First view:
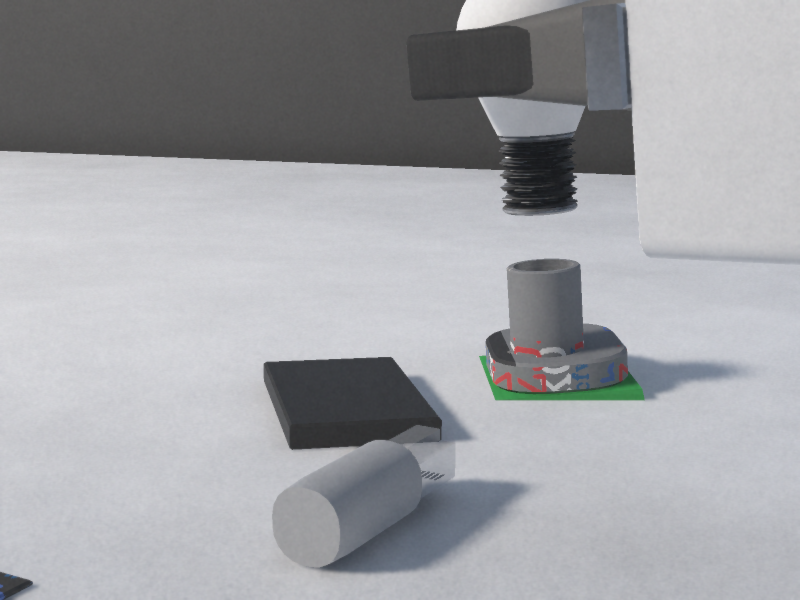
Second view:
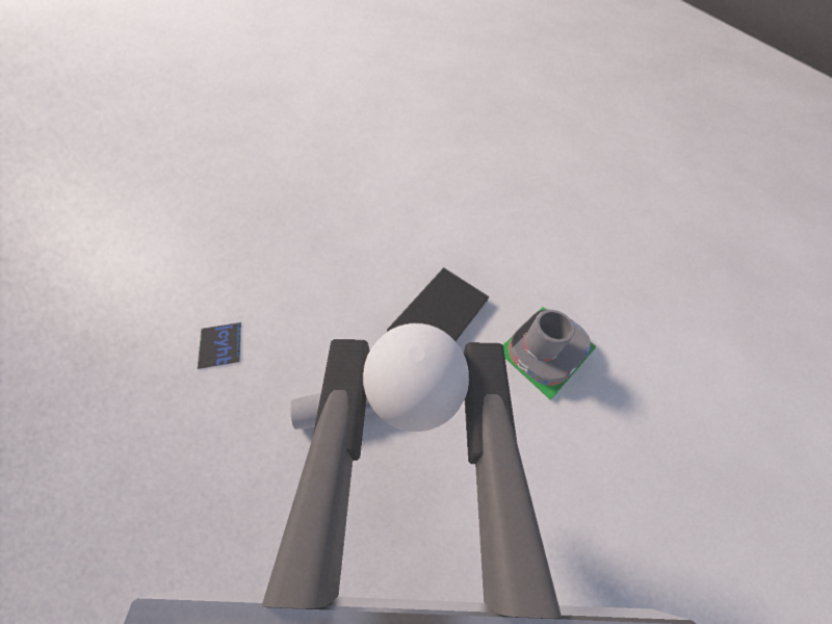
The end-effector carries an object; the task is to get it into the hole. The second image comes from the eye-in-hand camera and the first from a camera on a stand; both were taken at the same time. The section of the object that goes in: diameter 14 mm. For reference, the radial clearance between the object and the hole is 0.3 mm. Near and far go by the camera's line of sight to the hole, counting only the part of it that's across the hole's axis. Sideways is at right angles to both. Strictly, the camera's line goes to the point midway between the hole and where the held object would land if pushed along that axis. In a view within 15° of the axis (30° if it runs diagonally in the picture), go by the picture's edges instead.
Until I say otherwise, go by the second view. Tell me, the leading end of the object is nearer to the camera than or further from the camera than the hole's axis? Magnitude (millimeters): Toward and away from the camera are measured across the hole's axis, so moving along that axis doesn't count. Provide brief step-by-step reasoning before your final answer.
The second view: leading end at [415, 409], hole at [555, 325]
The first view: leading end at [540, 210], hole at [543, 265]
Let g be the gap along the axis, d the offset away from the second view's camera, and s the offset to the right in the second view
s ≈ -32.3 mm
In the second view it looks -47.6 mm out along the axis: 0.6 g + 0.79 d + 0.13 s = -47.6
In the first view it looks 9.9 mm out along the axis: 0.98 g + 0.17 d + 0.07 s = 9.9
Solving: g = 25.3 mm, d = -74.1 mm
=> Nearer, 74.1 mm
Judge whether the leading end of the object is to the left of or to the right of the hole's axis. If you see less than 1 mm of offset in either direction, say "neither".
Left
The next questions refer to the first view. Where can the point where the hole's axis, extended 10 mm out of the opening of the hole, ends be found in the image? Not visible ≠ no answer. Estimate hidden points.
[541, 224]
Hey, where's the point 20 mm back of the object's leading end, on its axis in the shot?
[534, 98]
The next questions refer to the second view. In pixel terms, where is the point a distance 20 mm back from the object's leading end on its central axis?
[415, 389]
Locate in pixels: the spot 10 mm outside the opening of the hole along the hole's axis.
[563, 314]
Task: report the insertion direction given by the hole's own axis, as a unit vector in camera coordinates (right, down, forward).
[0.00, 0.56, 0.83]
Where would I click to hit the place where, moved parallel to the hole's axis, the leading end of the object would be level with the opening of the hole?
[414, 428]
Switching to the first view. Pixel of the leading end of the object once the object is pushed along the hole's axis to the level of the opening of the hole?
[546, 347]
